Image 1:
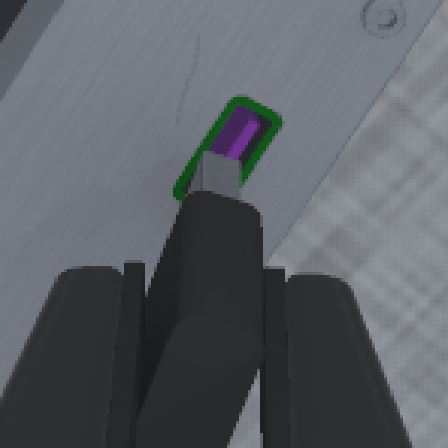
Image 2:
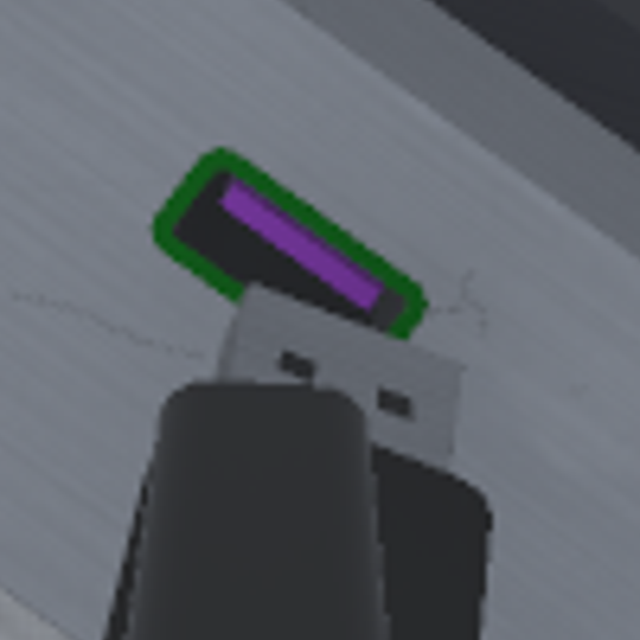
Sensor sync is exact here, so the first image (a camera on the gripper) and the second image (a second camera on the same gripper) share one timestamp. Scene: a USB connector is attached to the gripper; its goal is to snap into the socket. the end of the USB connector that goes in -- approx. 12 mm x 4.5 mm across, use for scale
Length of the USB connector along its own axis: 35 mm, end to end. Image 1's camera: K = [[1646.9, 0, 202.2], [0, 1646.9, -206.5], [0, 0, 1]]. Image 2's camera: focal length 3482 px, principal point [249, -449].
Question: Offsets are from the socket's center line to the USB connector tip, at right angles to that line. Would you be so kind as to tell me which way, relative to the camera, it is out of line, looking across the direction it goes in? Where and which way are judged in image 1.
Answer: Away from the camera
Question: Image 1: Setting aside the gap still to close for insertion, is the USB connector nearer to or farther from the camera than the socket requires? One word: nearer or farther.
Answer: farther
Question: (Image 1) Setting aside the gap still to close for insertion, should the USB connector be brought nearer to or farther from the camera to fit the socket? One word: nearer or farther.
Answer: nearer
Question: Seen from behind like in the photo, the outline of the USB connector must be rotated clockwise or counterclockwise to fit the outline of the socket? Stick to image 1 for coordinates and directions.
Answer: clockwise
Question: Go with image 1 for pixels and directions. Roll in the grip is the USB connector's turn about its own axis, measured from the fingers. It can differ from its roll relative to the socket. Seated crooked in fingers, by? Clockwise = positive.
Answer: +17°
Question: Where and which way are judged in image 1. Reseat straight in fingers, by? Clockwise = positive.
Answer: -17°
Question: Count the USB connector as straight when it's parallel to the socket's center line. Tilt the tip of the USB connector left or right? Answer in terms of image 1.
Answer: Left
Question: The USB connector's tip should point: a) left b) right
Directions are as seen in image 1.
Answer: a
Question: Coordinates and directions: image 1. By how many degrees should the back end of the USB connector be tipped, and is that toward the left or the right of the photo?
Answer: 10°, toward the right.
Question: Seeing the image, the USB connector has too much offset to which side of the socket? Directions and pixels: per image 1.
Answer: The left
